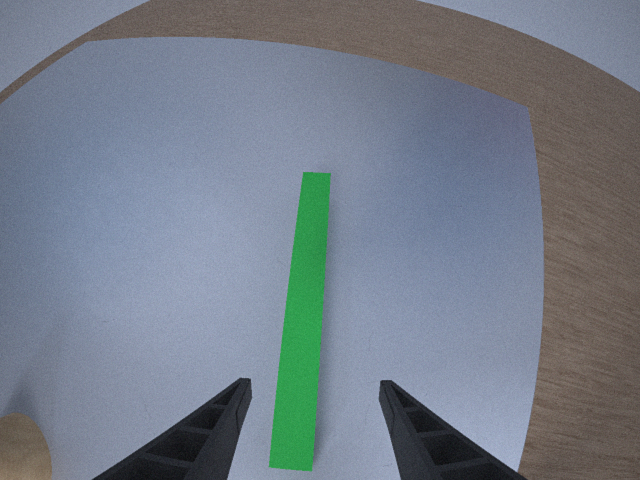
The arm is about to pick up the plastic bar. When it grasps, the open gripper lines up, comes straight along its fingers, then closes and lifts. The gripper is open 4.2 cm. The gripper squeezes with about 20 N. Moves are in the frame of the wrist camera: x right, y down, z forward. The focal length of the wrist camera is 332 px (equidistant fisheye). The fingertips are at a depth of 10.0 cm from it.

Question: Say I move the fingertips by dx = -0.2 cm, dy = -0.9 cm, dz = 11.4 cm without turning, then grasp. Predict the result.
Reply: It's held firmly, and lifts cleanly.

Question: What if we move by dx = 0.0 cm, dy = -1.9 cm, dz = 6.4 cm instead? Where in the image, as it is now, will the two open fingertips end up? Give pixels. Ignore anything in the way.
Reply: (275, 298) and (358, 299)

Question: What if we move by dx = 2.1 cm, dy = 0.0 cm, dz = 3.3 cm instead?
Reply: (316, 356) and (413, 354)

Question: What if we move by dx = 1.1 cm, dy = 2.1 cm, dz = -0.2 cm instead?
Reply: (286, 443) and (407, 440)

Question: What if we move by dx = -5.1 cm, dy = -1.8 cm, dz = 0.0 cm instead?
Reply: (114, 325) and (222, 337)

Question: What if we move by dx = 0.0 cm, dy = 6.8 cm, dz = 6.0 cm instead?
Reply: (279, 447) and (354, 448)

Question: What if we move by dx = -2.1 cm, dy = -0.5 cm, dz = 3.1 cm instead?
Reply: (217, 343) and (316, 347)

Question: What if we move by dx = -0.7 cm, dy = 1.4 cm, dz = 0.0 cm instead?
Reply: (234, 421) and (356, 425)

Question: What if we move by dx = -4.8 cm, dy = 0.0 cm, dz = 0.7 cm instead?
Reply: (135, 366) and (238, 379)
